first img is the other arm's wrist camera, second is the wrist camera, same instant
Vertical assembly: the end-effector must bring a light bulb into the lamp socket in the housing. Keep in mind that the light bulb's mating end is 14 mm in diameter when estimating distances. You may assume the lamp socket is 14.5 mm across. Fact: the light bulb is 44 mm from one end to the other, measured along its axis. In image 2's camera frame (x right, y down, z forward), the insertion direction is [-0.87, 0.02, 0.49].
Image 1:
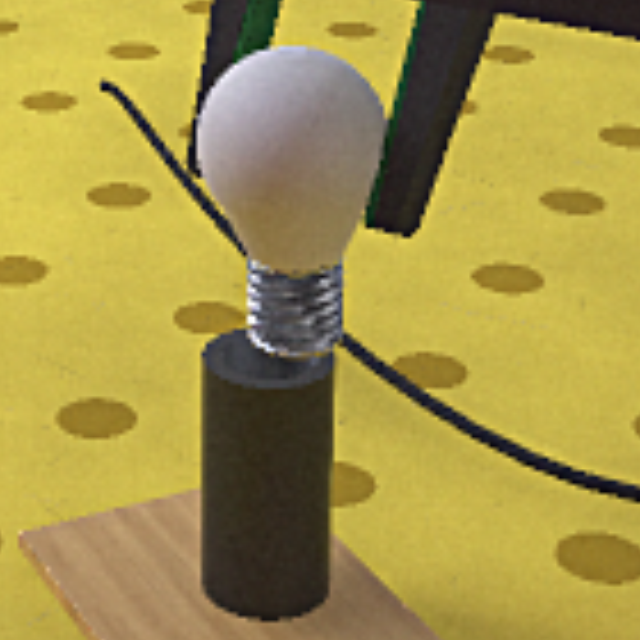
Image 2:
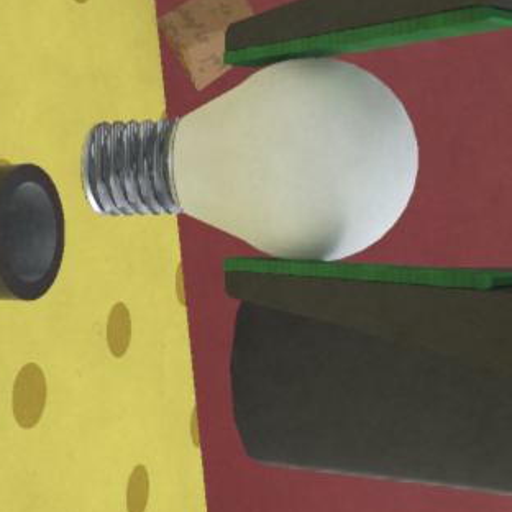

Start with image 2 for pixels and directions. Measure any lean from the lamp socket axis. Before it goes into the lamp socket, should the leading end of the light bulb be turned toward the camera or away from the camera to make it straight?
away
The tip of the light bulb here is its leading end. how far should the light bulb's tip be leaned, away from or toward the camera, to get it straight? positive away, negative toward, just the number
+3°
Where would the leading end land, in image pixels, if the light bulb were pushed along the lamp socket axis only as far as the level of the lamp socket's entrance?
(49, 171)
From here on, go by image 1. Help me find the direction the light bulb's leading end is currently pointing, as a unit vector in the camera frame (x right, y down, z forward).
[0.05, 0.95, 0.31]
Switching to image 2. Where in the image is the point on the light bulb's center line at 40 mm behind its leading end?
(384, 157)
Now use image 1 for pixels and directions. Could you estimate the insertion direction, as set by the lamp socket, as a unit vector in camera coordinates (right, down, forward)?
[0.01, 0.96, 0.26]
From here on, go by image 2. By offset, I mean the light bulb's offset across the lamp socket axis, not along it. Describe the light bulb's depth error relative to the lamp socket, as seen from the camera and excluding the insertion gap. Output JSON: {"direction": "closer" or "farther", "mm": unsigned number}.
{"direction": "farther", "mm": 6}
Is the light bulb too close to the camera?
No.
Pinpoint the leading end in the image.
(98, 169)
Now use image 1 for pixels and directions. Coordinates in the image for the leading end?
(296, 335)
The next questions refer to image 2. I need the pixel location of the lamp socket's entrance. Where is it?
(31, 232)
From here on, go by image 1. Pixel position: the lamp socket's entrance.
(268, 356)
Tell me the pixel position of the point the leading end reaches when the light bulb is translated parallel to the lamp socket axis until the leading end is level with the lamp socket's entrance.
(295, 388)
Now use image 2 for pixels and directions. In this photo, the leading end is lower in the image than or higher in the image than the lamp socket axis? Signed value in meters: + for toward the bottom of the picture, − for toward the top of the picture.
-0.009
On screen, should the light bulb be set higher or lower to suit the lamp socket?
lower
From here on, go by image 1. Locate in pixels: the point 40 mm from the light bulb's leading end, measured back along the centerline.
(291, 79)
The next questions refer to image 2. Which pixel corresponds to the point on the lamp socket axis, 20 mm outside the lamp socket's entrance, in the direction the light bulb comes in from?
(157, 231)
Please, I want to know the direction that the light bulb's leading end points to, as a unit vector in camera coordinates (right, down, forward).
[-0.90, 0.02, 0.44]
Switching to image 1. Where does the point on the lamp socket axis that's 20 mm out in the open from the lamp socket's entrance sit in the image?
(270, 233)
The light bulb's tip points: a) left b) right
b
